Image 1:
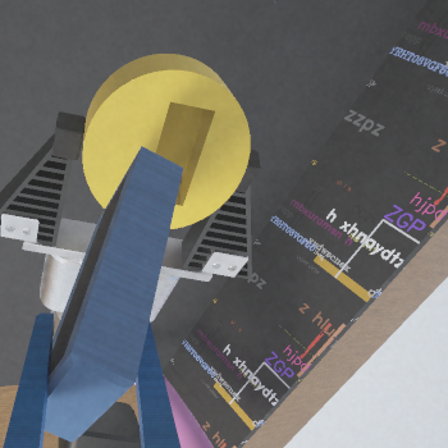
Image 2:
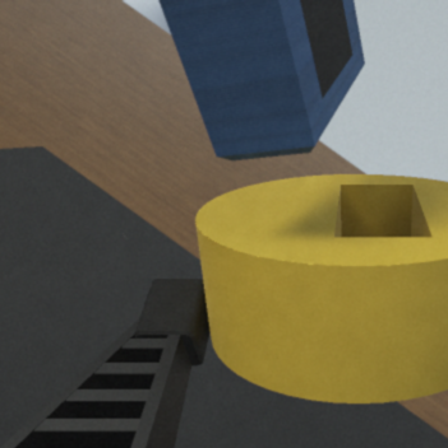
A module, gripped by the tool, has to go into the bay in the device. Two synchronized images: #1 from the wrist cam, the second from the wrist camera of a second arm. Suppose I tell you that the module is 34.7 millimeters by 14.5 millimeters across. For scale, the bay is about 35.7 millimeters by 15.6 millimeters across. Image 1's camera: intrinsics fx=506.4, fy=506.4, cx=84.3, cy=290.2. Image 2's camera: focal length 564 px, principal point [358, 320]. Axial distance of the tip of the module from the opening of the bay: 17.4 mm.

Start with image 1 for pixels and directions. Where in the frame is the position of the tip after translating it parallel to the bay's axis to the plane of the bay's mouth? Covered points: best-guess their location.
[135, 172]

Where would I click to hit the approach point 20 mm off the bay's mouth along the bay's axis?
[184, 181]

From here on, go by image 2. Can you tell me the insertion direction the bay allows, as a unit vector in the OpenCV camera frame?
[0.00, 0.89, 0.45]

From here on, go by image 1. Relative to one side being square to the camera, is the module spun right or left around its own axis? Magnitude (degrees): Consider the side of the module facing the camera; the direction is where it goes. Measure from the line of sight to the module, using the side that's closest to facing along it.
Right, 12 degrees

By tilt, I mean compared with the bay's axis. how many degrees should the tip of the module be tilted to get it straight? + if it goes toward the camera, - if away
-6°

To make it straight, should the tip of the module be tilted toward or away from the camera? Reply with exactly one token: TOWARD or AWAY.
AWAY

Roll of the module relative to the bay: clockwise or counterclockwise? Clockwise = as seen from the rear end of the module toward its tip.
Clockwise

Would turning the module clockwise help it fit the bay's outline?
No.

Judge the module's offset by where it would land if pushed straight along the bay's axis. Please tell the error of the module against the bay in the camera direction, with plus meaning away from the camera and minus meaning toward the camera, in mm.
+1.7 mm

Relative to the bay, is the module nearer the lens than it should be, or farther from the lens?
Farther

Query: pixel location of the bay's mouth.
[177, 157]

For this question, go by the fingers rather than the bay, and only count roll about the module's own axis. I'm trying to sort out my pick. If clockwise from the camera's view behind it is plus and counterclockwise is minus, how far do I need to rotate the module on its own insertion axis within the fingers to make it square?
-23°

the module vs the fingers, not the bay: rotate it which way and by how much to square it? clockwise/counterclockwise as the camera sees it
counterclockwise, 23°

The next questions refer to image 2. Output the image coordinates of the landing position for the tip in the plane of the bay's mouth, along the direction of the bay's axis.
[306, 220]

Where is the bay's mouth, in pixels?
[379, 206]

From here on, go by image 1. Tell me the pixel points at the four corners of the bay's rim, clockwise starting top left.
[170, 101], [215, 111], [182, 206], [142, 198]

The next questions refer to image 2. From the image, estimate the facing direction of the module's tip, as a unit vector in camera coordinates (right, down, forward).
[0.19, 0.76, 0.62]

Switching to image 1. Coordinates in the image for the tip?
[138, 194]

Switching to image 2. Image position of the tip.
[302, 113]

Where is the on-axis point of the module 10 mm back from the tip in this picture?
[285, 46]
